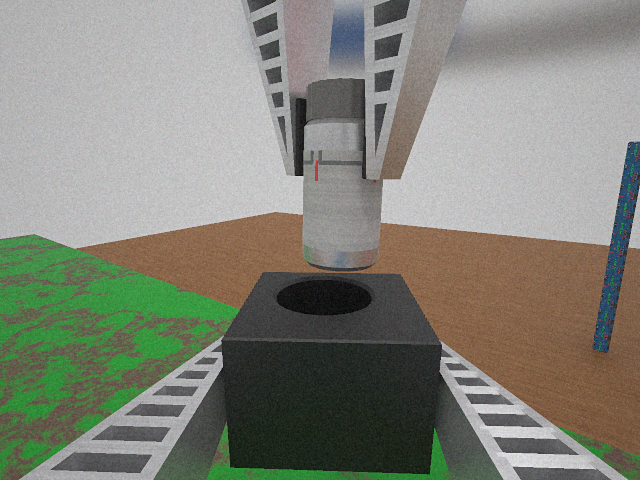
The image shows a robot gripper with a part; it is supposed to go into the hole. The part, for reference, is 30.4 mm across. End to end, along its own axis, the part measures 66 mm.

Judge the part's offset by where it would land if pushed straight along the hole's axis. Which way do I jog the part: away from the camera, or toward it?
toward

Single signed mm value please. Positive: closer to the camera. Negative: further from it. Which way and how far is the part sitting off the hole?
-3.4
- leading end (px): (340, 261)
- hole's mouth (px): (324, 292)
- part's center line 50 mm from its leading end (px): (344, 133)
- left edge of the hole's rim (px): (277, 291)
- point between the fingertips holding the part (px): (339, 177)
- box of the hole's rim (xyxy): [276, 276, 371, 313]
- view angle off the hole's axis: 68 degrees
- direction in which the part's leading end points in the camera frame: [-0.02, 0.98, 0.20]
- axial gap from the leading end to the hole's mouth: 12.0 mm
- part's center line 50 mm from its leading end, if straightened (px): (342, 133)
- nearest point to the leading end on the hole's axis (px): (324, 264)
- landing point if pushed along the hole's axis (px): (339, 289)
